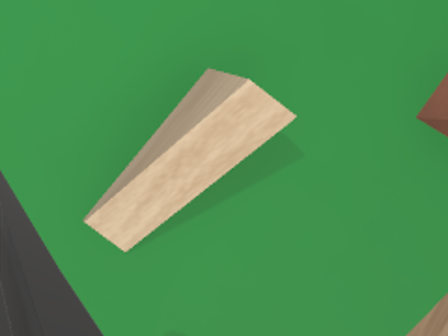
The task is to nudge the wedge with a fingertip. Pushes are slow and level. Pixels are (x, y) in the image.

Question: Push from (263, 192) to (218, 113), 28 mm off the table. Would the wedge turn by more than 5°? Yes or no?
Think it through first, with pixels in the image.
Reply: In the image, it goes mostly up.
The center of mass is at (194, 145). Projected to the push's height, it's at (205, 151).
The push's line passes right of the center of mass.
Pushing up, right of the center of mass, turns it counterclockwise.
Answer: Yes
